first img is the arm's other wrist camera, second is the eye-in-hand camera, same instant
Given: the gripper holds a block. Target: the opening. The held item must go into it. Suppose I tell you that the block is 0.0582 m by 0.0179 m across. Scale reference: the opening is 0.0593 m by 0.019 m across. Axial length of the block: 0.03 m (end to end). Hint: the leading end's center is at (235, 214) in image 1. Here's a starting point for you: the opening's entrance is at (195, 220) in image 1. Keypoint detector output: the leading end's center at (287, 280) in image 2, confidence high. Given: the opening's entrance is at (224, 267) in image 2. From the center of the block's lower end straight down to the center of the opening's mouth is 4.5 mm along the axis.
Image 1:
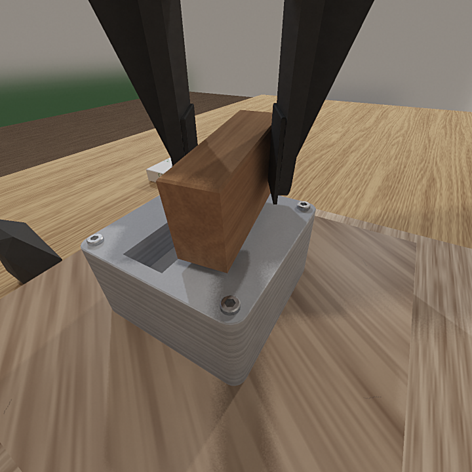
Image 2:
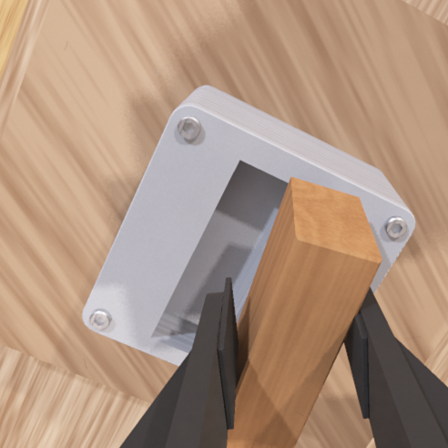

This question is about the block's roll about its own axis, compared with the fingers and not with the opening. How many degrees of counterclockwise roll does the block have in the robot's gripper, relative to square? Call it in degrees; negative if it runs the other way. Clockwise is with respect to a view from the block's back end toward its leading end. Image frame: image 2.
-22
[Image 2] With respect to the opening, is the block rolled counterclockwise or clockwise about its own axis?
Counterclockwise
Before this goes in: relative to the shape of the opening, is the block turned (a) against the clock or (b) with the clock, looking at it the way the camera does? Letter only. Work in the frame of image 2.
a
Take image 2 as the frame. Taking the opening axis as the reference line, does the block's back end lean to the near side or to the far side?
Far side
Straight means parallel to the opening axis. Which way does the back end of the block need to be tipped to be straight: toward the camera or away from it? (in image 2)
The back end needs to be tipped toward the camera.
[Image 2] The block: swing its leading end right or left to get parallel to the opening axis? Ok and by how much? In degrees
0 deg
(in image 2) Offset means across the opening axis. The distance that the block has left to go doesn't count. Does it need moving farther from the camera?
No.
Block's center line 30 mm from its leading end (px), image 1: (232, 140)
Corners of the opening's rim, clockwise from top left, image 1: (122, 254), (216, 187), (249, 195), (161, 273)
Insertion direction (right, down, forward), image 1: [0.02, 0.79, 0.61]
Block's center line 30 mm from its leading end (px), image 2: (291, 361)
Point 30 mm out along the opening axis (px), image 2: (212, 332)
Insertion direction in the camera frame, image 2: [-0.01, -0.29, 0.96]
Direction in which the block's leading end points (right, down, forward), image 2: [0.00, -0.38, 0.93]
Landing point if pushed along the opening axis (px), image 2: (286, 272)
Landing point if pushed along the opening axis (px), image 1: (236, 223)
